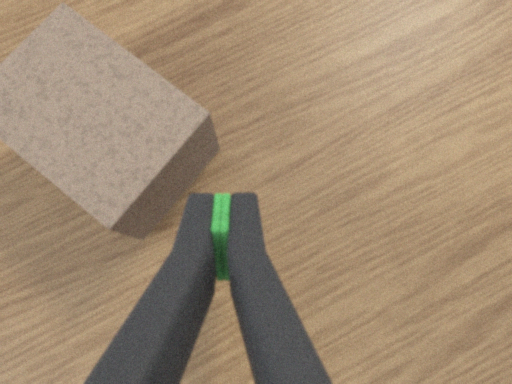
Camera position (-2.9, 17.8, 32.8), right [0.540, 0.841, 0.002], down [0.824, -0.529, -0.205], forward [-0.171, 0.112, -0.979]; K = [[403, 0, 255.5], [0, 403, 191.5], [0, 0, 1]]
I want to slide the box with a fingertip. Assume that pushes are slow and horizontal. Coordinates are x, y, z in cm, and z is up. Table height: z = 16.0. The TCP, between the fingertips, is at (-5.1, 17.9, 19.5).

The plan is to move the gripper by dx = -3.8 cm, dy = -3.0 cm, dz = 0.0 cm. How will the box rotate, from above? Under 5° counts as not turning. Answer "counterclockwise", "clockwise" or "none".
clockwise
